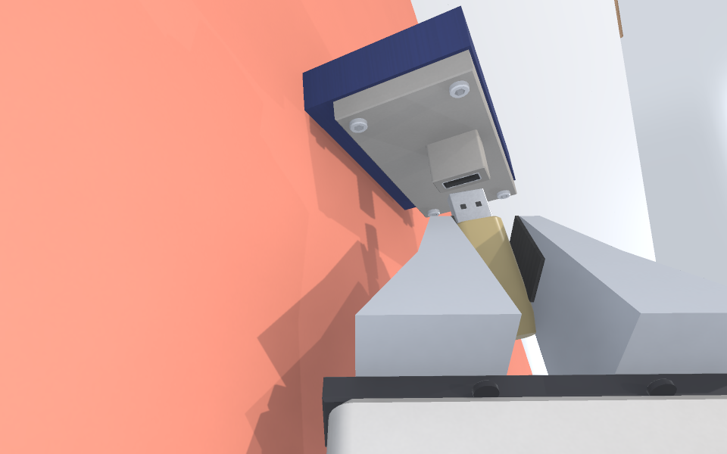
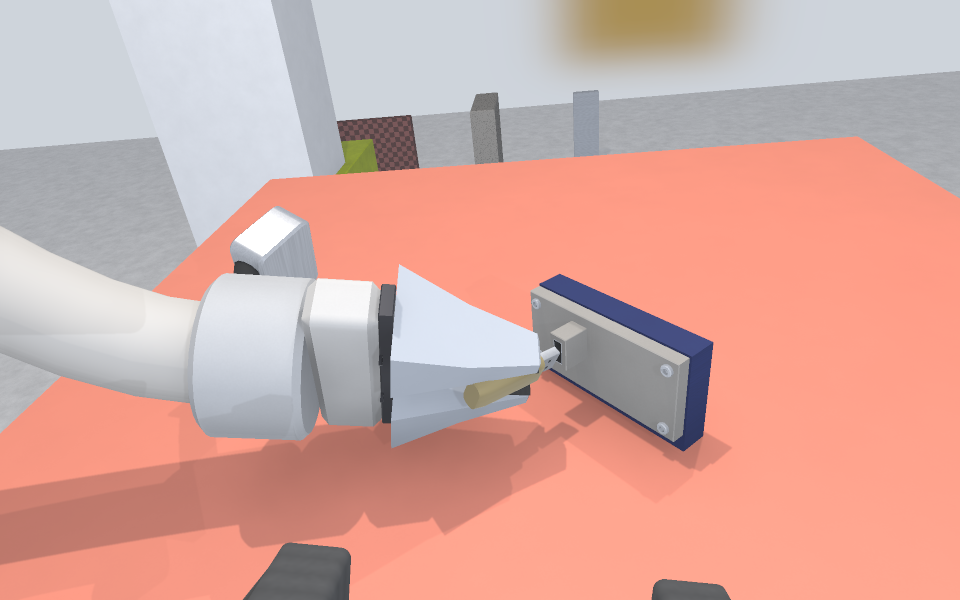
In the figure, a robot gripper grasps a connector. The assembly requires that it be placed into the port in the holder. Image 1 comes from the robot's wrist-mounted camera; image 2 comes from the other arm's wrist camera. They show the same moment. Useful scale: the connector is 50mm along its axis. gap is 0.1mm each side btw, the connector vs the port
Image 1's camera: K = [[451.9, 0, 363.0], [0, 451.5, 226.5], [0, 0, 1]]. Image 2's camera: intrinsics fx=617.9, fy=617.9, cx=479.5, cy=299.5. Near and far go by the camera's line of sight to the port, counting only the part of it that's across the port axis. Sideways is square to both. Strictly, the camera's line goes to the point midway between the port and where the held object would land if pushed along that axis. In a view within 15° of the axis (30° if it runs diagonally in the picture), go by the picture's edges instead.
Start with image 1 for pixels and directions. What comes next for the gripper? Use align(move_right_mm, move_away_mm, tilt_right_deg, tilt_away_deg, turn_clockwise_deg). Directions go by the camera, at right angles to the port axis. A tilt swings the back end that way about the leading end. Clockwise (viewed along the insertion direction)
align(-0.2, -1.4, -6, 1, -25)
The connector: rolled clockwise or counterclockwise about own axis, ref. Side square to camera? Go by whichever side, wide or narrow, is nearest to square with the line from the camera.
Clockwise
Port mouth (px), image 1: (461, 181)
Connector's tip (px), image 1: (464, 193)
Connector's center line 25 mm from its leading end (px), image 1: (486, 260)
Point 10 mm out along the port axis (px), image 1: (466, 207)
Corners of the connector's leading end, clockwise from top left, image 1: (449, 193), (483, 187), (480, 194), (446, 199)
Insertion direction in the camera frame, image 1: [-0.10, -0.92, 0.38]
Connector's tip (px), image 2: (553, 356)
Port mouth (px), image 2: (557, 351)
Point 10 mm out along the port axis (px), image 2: (542, 360)
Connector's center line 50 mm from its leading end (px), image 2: (471, 395)
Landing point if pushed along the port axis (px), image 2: (560, 353)
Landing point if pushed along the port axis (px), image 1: (462, 182)
